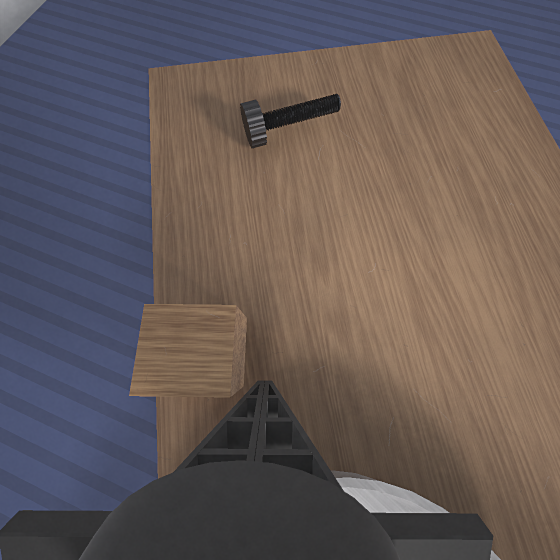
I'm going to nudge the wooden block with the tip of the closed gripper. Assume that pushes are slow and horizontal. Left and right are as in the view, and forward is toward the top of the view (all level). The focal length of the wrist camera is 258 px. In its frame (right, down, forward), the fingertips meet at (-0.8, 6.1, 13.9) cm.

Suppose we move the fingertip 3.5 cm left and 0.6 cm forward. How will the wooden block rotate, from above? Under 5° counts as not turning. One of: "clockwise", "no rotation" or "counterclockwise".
clockwise
